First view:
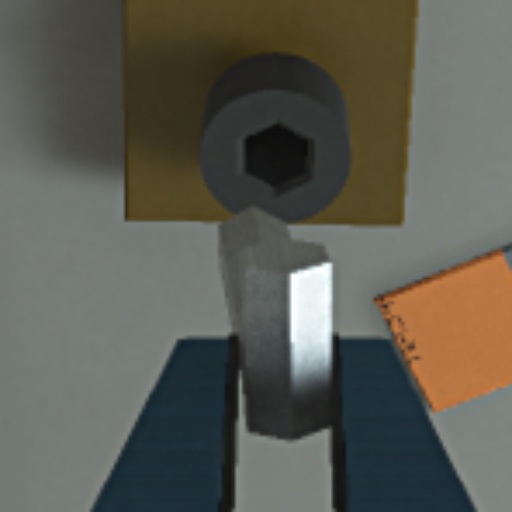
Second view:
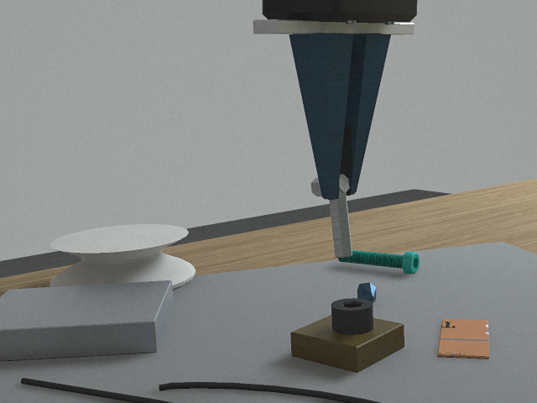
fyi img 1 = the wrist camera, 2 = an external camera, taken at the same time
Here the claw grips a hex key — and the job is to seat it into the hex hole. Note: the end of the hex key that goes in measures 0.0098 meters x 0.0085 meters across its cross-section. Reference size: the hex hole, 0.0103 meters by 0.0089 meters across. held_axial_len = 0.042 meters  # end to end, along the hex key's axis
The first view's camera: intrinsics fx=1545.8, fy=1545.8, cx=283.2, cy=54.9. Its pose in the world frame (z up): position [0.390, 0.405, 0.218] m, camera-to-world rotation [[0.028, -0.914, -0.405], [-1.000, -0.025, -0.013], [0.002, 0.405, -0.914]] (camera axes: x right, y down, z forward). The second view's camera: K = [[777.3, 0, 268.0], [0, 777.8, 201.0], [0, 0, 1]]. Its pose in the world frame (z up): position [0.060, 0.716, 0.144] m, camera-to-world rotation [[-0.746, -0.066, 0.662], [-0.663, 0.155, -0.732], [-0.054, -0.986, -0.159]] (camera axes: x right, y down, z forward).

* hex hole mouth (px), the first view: (275, 159)
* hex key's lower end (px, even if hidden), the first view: (252, 240)
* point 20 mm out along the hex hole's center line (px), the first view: (274, 231)
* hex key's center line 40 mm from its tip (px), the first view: (289, 388)
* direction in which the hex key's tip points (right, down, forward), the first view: [-0.11, -0.25, 0.96]
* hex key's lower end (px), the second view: (344, 257)
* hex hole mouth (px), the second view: (351, 304)
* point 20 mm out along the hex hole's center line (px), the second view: (350, 266)
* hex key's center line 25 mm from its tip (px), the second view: (338, 208)
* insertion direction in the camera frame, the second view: [0.05, 0.99, 0.16]
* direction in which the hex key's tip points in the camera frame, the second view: [0.10, 0.99, -0.03]
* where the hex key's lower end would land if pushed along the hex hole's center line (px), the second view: (345, 305)
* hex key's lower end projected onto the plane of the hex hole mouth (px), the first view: (255, 147)

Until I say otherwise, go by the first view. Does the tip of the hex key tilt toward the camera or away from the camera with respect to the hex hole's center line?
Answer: away

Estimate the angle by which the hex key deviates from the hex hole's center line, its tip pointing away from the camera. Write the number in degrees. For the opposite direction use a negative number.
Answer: 9

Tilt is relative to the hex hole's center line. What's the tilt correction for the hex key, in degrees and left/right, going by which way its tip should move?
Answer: 6° right

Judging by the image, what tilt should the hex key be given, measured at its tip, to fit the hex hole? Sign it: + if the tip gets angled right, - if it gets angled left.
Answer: 6°

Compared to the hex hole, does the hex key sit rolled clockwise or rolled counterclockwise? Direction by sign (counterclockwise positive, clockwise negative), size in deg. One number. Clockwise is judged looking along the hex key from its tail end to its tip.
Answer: 2

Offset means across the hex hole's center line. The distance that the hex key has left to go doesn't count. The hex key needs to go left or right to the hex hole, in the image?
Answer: Right

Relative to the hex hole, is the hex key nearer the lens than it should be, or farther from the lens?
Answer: Nearer

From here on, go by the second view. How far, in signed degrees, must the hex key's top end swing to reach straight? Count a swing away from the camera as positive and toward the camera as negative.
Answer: -11°
